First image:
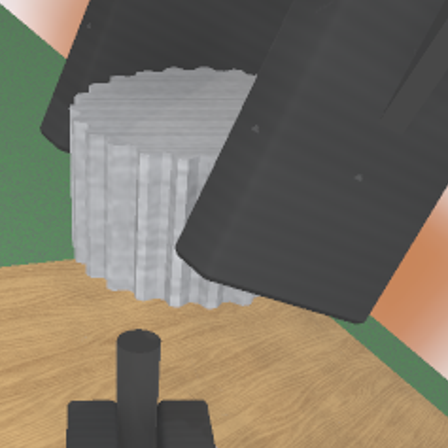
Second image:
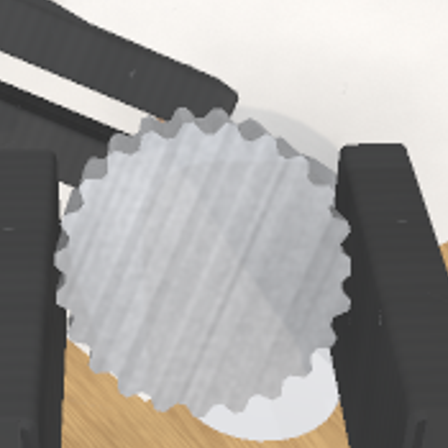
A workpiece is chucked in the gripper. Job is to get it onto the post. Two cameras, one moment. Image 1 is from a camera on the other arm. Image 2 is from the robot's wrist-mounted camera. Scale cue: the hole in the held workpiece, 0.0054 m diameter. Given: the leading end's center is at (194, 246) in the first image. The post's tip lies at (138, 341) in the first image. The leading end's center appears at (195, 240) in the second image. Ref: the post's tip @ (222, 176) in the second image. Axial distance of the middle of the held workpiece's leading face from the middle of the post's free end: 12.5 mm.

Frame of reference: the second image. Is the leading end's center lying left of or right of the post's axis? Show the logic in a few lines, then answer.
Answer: Leading end at (195, 240), post at (222, 176)
Gap along the axis ≈ 12.5 mm
Pushed straight on, it lands at (189, 218)
Its miss has a component of 31.9 px left
Scale that way ≈ 9.42 px/mm
Offset = 31.9 / 9.42 = 3.4 mm
Answer: Left
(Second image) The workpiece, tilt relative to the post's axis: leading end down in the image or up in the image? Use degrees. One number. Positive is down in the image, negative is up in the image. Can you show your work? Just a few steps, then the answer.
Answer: Leading end at (195, 240)
10 mm back along its center line: (201, 262)
If it were straight, that would be at (201, 262)
The difference has a component of 0.0 px up in the image
At about 11.06 px/mm, that's 0.0 / 11.06 = 0.0 mm
Its back end leans asin(0.0 / 10) = 0° that way
Answer: 0
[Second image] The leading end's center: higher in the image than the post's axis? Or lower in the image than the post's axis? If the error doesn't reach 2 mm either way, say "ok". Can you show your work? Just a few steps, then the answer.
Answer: Leading end at (195, 240), post at (222, 176)
Gap along the axis ≈ 12.5 mm
Pushed straight on, it lands at (189, 218)
Its miss has a component of 41.8 px down in the image
Scale that way ≈ 9.32 px/mm
Offset = 41.8 / 9.32 = 4.5 mm
Answer: Lower
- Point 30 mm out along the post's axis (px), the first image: (147, 67)
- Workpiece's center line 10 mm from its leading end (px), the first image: (201, 152)
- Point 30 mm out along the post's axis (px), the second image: (248, 227)
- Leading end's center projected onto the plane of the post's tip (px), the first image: (187, 347)
